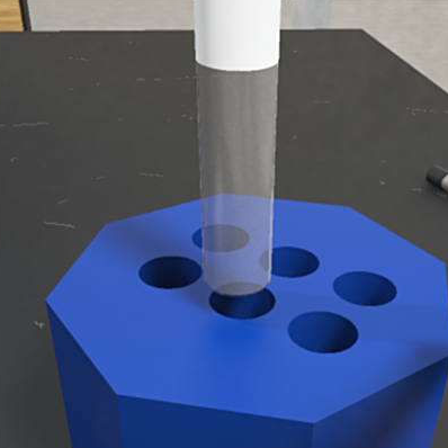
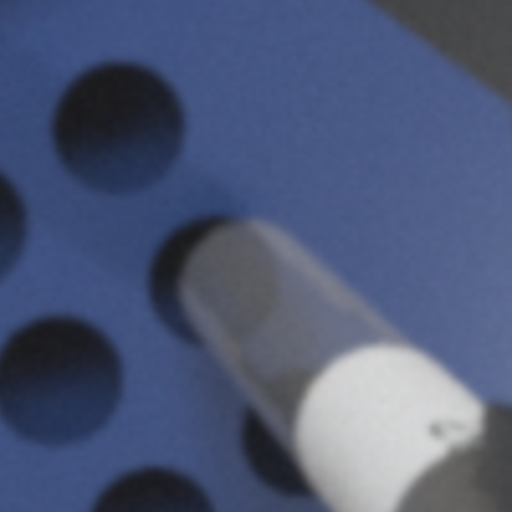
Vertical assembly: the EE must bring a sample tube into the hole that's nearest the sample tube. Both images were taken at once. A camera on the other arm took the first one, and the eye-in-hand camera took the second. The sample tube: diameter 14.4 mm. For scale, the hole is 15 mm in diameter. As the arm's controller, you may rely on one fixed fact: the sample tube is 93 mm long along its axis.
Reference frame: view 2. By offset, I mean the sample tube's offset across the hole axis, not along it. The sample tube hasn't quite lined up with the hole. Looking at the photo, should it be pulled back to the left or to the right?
It should be pulled back to the left.
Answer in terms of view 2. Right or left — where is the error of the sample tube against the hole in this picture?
Right
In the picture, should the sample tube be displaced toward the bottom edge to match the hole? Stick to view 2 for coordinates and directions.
Yes
